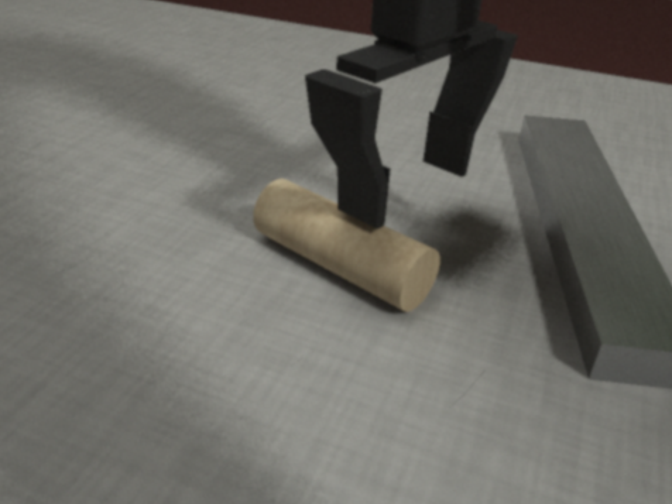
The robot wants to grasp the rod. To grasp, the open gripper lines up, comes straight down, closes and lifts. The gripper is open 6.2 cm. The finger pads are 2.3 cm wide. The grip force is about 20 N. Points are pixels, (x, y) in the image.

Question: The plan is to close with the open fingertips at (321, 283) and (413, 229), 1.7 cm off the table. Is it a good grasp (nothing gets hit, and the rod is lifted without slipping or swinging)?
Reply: Yes.
